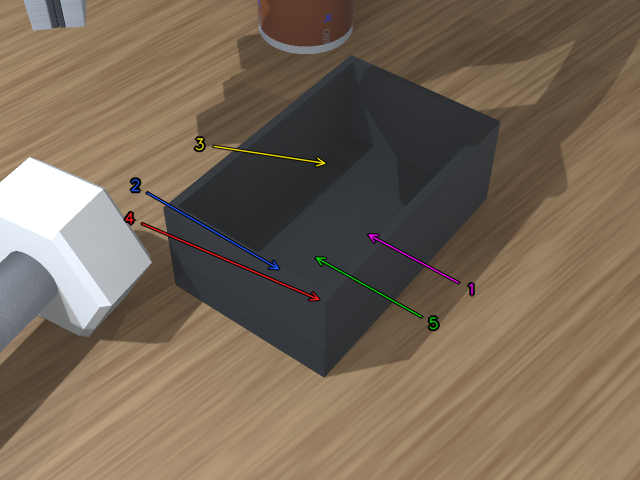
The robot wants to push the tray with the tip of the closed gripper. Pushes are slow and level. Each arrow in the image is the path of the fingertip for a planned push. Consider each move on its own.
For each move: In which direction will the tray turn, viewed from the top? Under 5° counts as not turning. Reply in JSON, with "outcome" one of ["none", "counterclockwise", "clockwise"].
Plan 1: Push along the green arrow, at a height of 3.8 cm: {"outcome": "clockwise"}
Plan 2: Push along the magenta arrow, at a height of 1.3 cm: {"outcome": "none"}
